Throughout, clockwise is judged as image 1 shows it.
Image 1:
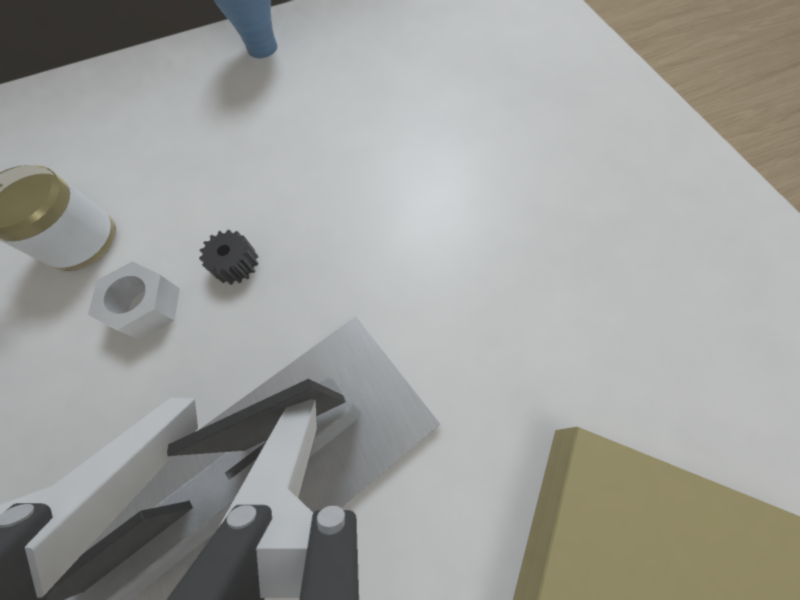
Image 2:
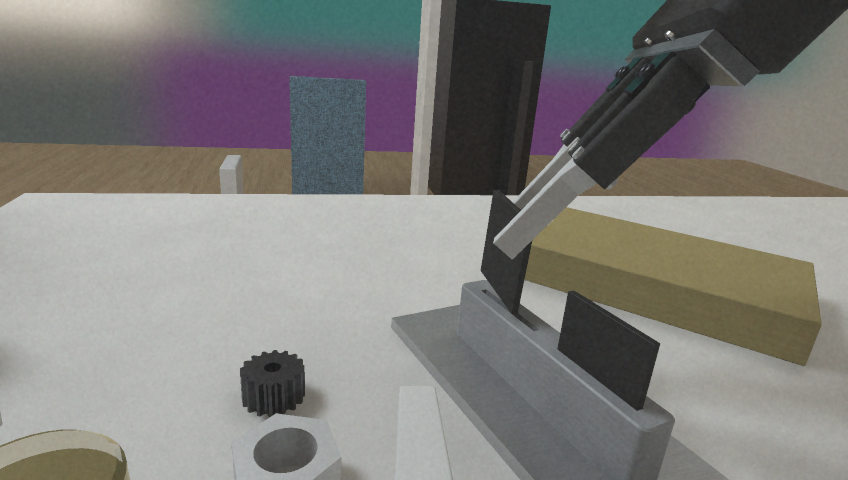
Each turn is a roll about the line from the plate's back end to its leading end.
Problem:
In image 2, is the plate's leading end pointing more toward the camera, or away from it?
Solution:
away
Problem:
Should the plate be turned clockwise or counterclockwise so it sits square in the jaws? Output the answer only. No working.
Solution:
clockwise
